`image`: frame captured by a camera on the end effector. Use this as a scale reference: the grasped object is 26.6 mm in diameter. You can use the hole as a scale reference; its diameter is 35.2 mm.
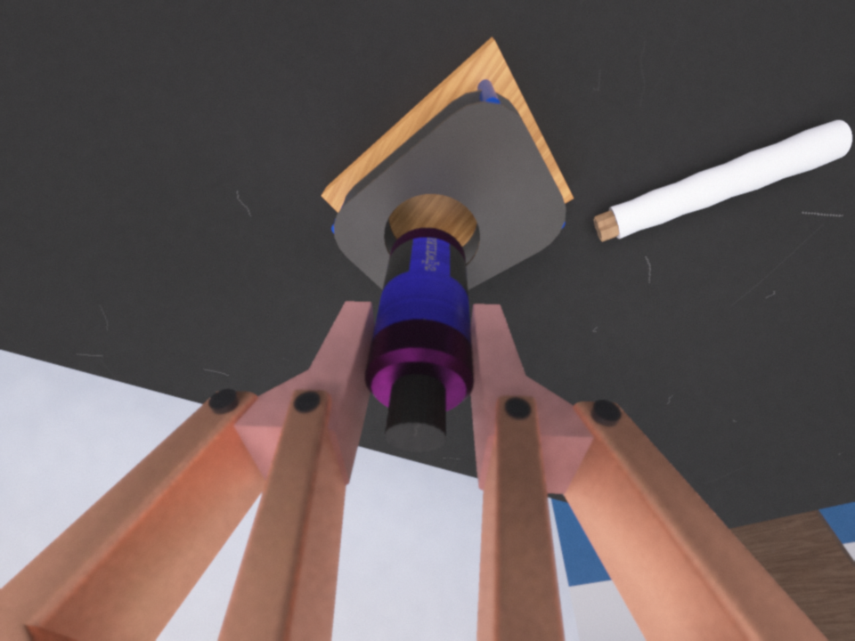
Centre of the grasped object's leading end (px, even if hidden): [427, 258]
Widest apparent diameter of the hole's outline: 96 px
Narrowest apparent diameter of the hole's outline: 84 px
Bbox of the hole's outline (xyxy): [384, 194, 479, 278]
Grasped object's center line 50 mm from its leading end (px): [419, 372]
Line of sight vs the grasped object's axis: 34°
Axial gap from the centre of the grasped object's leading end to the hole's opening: 8 mm
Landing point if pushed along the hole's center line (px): [428, 245]
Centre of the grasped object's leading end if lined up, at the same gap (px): [431, 253]
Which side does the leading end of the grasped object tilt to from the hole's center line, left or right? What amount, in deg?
0°
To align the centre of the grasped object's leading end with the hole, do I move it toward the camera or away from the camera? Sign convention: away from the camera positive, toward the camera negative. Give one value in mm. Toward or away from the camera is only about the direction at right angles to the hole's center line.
-2
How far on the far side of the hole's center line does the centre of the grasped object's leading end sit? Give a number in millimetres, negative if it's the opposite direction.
2
